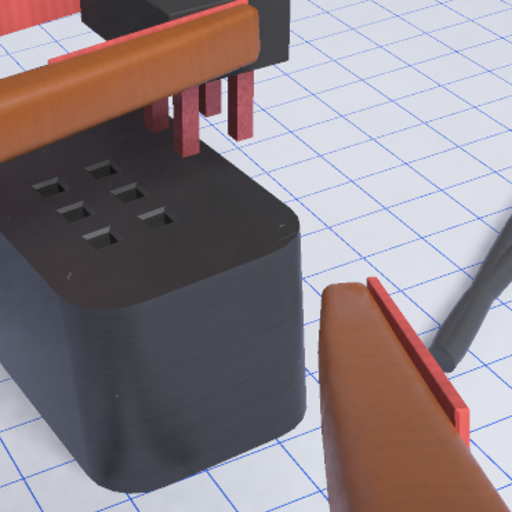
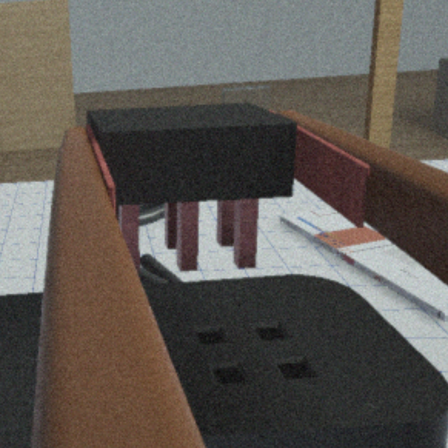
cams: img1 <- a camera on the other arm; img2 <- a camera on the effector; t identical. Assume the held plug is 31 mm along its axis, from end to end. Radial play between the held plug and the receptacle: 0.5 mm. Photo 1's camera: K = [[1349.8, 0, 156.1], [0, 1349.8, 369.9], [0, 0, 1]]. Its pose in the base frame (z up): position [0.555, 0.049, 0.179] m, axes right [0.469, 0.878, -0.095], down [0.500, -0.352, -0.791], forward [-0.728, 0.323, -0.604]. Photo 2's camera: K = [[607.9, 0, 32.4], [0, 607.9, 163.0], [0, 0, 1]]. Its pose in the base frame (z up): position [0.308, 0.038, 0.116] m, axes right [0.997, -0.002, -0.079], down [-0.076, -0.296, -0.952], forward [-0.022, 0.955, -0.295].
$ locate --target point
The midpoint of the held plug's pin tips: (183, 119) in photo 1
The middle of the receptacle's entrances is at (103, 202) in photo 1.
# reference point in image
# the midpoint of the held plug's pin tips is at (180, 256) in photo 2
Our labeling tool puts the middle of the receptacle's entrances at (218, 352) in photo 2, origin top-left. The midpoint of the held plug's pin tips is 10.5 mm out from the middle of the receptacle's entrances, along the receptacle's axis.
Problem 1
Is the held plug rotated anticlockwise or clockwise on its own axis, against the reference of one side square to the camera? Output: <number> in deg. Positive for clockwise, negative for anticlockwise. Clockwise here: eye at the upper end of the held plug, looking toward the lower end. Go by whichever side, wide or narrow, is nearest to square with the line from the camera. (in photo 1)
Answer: -29

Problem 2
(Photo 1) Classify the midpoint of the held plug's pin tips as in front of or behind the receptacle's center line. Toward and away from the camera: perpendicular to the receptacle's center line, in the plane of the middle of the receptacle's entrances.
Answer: behind

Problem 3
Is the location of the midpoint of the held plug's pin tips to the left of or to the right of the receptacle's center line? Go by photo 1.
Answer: right

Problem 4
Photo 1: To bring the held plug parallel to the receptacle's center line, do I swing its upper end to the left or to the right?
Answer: left
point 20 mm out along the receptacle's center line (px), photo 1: (90, 110)
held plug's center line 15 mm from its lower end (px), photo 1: (181, 48)
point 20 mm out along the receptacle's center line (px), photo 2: (219, 258)
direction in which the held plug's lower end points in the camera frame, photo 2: [0.05, 0.97, 0.24]
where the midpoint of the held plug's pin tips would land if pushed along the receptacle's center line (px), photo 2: (180, 299)
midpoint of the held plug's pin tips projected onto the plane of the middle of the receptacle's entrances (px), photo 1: (187, 165)

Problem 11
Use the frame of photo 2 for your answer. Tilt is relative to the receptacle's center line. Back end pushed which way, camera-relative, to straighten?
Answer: Toward the camera.

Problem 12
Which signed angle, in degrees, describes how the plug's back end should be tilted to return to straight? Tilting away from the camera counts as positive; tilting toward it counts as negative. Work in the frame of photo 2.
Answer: -4°
